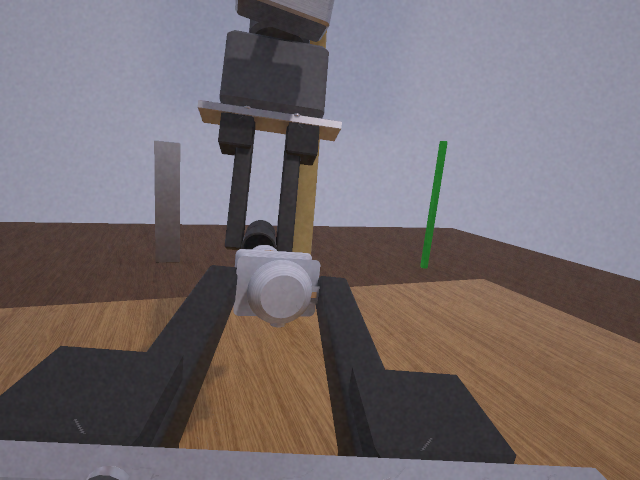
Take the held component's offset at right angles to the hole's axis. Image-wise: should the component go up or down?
Down

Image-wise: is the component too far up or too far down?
Too far up

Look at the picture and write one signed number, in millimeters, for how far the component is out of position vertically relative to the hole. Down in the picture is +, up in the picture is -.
-5.6 mm

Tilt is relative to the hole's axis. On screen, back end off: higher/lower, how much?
Higher, 2°

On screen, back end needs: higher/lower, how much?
Lower, 2°

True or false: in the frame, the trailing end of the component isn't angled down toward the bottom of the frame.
True

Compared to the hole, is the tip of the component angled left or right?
Left.

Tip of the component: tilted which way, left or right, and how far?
8° to the left

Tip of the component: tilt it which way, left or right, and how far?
8° to the right

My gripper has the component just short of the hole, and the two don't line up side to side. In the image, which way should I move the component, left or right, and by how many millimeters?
Left, 4.2 mm

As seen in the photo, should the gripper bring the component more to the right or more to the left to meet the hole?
It should bring it more to the left.
